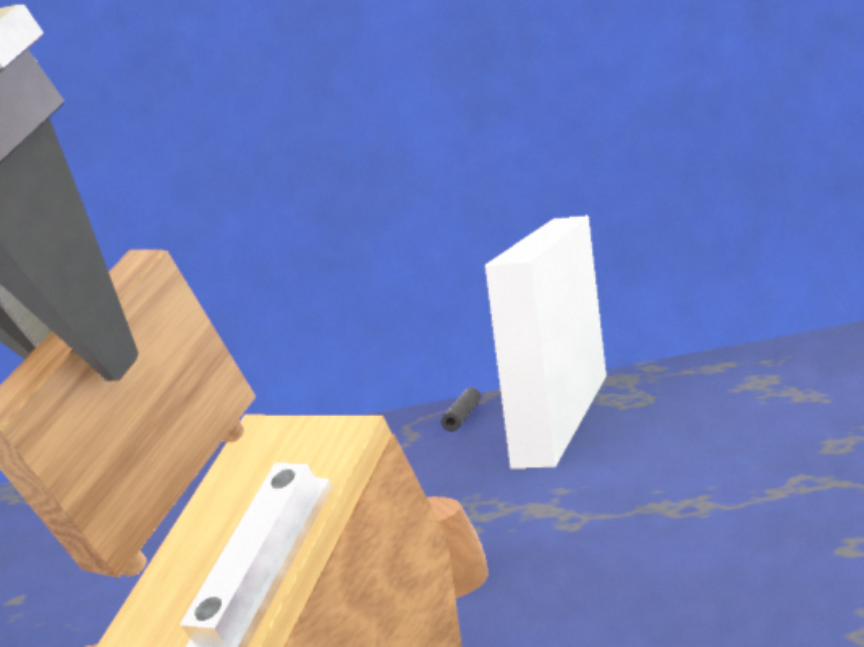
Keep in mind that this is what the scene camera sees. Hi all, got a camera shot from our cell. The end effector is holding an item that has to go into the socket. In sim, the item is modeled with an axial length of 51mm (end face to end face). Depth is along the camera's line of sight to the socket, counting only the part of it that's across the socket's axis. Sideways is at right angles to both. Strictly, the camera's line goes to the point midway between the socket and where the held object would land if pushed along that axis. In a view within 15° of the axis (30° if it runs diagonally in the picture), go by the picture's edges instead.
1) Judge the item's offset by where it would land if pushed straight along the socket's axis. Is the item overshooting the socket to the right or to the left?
left
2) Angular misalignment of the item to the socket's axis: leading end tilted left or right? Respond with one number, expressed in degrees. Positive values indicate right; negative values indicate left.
+1
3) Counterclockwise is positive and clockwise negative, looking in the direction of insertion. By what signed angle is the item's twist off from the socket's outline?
-7°
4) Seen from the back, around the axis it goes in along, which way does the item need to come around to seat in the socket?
Counterclockwise
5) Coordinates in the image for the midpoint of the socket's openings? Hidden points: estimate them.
[246, 540]
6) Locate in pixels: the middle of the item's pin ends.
[187, 498]
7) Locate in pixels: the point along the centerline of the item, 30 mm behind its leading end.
[122, 405]
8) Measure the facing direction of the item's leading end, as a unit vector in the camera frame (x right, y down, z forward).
[0.31, 0.77, 0.56]
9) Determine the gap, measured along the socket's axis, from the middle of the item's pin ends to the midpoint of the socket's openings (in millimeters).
20.0 mm
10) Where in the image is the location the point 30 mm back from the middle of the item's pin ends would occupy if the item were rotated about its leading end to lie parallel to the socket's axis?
[123, 403]
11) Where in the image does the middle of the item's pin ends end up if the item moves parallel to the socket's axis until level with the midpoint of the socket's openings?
[226, 556]
